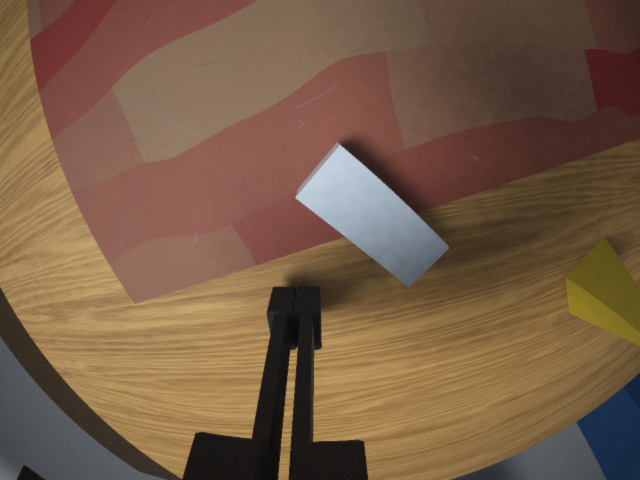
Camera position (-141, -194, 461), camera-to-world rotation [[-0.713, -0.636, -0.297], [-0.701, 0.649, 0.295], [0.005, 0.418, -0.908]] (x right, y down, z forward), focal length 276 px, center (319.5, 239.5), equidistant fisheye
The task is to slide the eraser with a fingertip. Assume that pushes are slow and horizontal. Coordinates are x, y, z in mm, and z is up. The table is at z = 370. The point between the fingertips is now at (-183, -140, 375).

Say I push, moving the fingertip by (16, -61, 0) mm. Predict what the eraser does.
It slides, and turns clockwise by about 50° (seen from above).

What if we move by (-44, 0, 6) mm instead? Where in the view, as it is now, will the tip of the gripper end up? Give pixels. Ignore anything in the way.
(370, 365)

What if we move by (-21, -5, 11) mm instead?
(344, 344)

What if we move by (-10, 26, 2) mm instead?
(275, 352)
